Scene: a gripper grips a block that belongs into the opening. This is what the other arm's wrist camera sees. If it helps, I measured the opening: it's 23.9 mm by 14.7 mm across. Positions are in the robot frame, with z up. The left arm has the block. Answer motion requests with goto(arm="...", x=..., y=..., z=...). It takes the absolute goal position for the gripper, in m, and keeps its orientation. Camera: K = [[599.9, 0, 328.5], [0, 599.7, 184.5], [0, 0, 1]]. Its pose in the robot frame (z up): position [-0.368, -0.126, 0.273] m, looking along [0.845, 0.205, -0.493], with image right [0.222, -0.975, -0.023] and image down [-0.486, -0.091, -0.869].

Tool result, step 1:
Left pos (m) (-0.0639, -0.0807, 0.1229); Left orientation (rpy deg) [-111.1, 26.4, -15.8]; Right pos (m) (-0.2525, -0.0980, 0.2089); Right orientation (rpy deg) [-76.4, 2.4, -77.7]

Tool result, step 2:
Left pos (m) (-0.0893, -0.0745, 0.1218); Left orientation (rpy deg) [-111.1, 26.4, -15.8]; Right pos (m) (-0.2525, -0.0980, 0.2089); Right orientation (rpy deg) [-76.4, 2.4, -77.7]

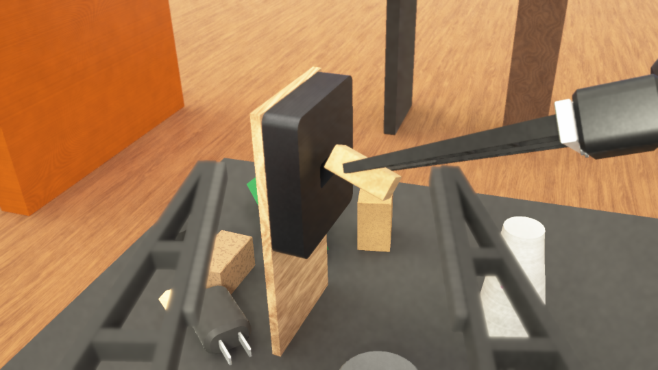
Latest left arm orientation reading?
[-111.1, 26.4, -15.8]

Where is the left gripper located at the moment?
(-0.0893, -0.0745, 0.1218)

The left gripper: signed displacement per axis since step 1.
(-0.0254, 0.0062, -0.0011)

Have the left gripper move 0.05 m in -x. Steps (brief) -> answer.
Now at (-0.0893, -0.0745, 0.1218)
Move by (-0.0500, 0.0000, 0.0000)
x: -0.0893 - 0.0500 = -0.1393
y: -0.0745 + 0.0000 = -0.0745
z: 0.1218 + 0.0000 = 0.1218
=> goto(arm="left", x=-0.1393, y=-0.0745, z=0.1218)
